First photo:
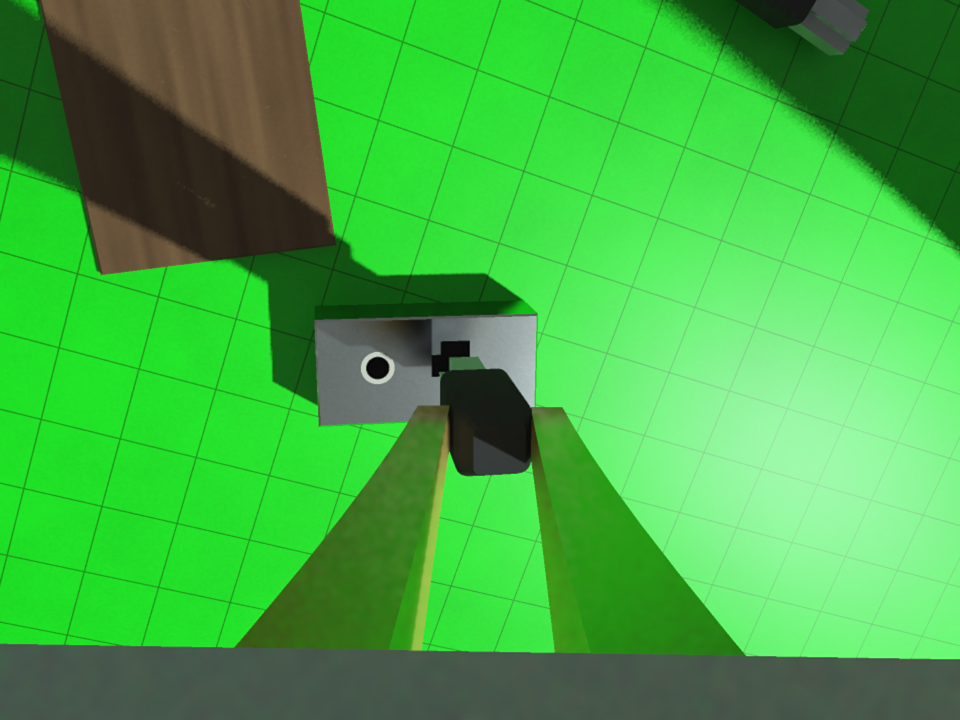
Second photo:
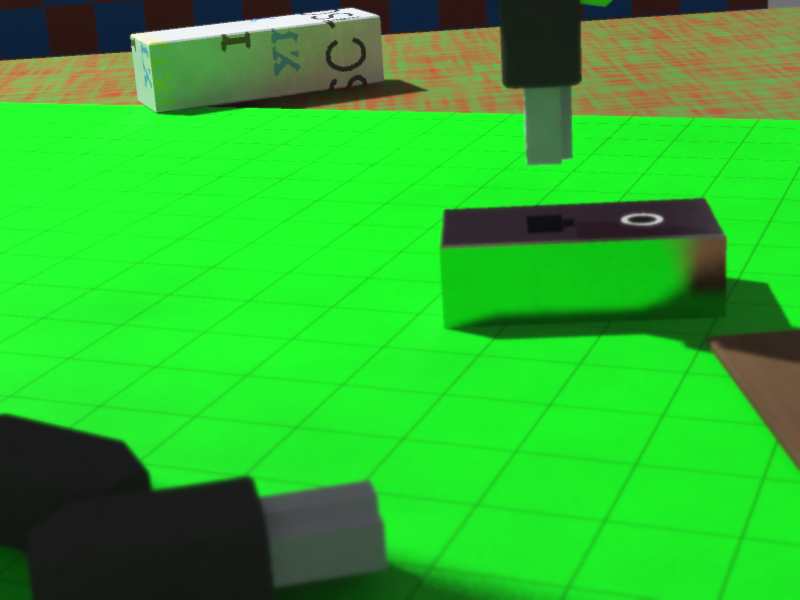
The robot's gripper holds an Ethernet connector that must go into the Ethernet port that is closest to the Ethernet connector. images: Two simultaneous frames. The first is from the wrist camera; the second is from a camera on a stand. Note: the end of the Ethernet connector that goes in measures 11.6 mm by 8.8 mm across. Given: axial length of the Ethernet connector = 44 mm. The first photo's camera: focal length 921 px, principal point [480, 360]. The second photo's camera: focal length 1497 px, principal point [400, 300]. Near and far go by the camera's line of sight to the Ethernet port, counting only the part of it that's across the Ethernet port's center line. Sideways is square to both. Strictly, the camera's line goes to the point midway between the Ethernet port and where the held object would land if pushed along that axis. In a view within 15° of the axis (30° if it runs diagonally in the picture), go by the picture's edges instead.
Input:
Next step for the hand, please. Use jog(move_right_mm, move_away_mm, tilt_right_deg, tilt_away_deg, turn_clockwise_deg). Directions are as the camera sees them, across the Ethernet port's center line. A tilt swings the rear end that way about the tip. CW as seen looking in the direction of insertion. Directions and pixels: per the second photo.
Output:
jog(0.0, -0.2, 0, 0, 0)
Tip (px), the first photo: [463, 381]
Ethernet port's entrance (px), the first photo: [455, 365]
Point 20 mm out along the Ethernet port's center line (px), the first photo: [468, 389]
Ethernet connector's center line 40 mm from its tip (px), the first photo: [495, 442]
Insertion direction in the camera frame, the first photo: [-0.17, -0.26, 0.95]
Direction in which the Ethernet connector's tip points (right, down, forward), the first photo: [-0.17, -0.26, 0.95]
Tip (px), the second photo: [543, 157]
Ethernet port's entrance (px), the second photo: [545, 223]
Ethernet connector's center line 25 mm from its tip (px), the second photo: [539, 27]
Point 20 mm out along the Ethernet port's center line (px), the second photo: [542, 123]
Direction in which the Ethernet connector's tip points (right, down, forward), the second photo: [0.06, 0.94, 0.32]
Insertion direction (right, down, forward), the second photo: [0.06, 0.94, 0.32]
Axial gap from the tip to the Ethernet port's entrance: 13.1 mm
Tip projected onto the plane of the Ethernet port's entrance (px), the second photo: [545, 223]
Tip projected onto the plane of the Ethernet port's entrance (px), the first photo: [455, 365]
